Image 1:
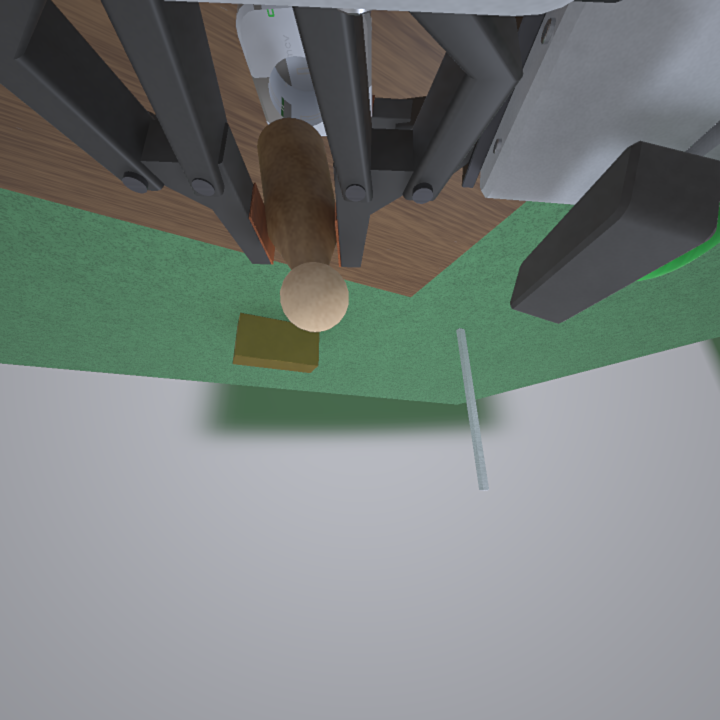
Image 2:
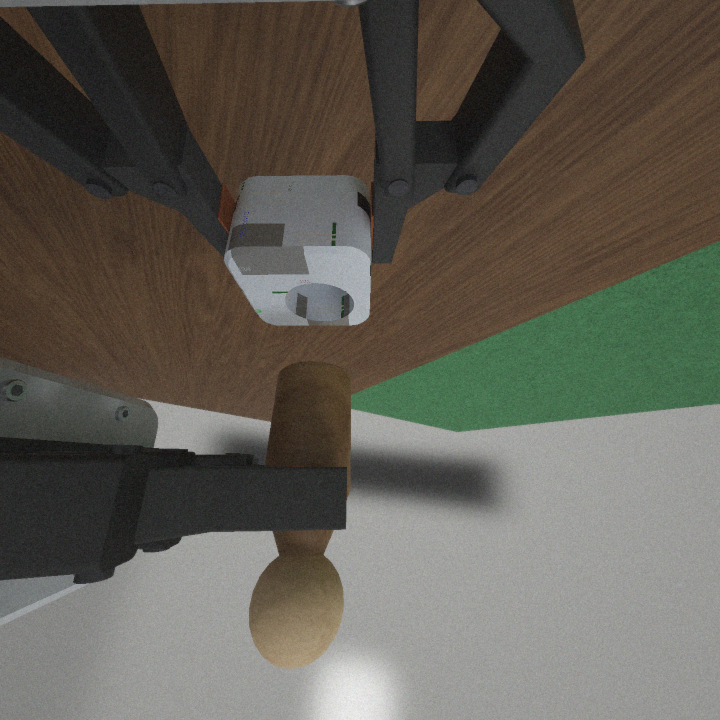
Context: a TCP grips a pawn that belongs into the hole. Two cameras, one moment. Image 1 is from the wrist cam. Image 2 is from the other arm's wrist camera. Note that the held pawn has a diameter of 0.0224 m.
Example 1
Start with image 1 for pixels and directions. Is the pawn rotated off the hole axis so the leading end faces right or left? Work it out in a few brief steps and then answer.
Leading end at [291, 150]
50 mm back along its center line: [312, 283]
If it were straight, that would be at [287, 285]
The difference has a component of 24.8 px right
At about 3.42 px/mm, that's 24.8 / 3.42 = 7.3 mm
Its rear end leans asin(7.3 / 50) = 8° that way, so its leading end points left
Answer: Left
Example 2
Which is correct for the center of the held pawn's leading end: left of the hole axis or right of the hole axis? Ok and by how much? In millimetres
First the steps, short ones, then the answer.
Leading end at [291, 150], hole at [301, 95]
Gap along the axis ≈ 25.1 mm
Pushed straight in, it lands at [293, 94]
Its miss has a component of 8.5 px left
Scale that way ≈ 2.91 px/mm
Offset = 8.5 / 2.91 = 2.9 mm
Answer: 2.9 mm left
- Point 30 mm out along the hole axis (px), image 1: [300, 163]
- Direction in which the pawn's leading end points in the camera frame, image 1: [-0.18, -0.96, 0.23]
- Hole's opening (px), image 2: [319, 304]
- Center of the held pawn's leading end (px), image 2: [315, 378]
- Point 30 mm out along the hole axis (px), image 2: [314, 391]
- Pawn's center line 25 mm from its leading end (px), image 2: [308, 461]
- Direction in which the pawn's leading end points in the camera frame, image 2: [-0.01, -0.86, 0.51]
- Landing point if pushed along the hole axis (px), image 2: [319, 308]
